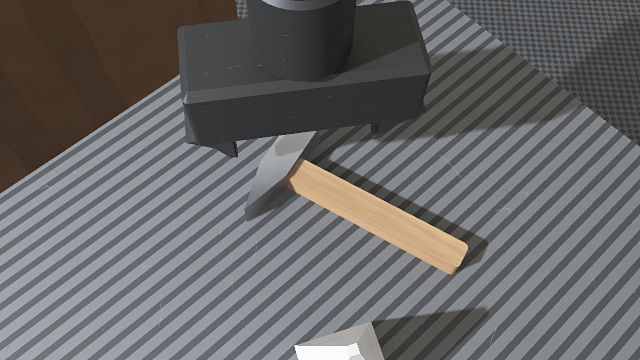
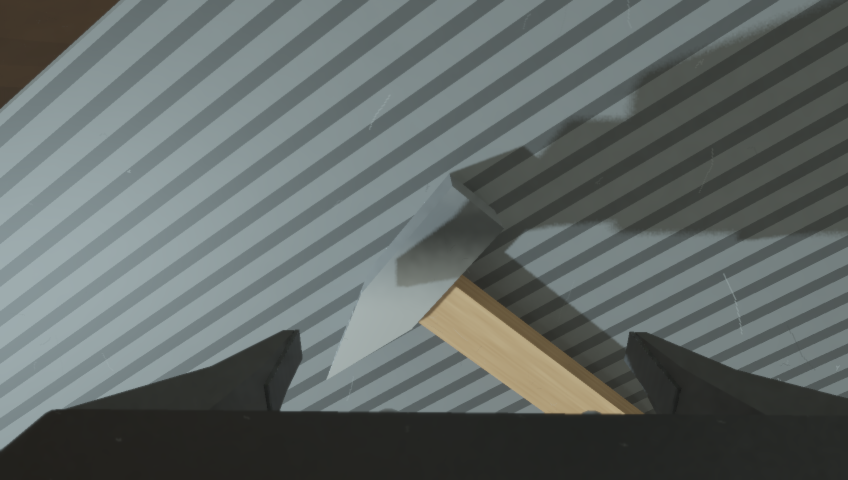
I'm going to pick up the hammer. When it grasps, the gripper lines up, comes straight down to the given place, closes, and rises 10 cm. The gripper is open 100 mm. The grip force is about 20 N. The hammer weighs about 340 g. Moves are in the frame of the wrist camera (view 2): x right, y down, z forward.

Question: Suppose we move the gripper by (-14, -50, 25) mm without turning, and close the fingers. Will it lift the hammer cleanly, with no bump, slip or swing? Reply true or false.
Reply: false

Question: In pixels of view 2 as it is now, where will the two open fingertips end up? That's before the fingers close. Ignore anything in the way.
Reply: (284, 192) and (556, 193)

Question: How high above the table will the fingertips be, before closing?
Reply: 11 mm
